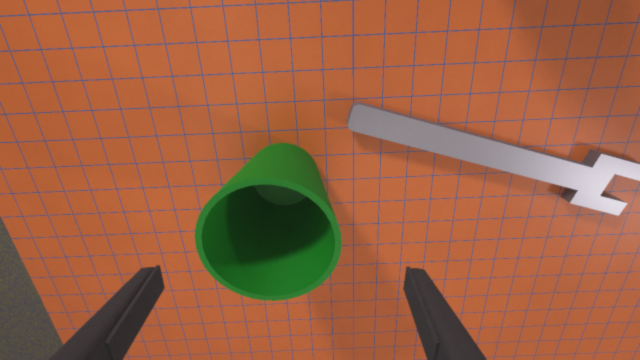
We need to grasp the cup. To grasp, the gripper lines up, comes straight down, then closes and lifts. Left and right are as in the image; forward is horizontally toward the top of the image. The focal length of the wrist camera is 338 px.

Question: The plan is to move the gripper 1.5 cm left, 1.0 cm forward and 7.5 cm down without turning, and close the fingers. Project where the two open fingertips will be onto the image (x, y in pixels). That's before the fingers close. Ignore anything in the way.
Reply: (189, 166) and (344, 168)

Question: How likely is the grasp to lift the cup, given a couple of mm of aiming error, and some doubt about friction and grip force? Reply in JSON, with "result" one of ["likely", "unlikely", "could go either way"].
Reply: {"result": "unlikely"}

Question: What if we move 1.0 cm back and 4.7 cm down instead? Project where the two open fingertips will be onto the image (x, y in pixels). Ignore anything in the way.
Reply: (207, 227) and (379, 228)

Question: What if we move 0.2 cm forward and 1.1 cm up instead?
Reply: (146, 296) and (413, 297)
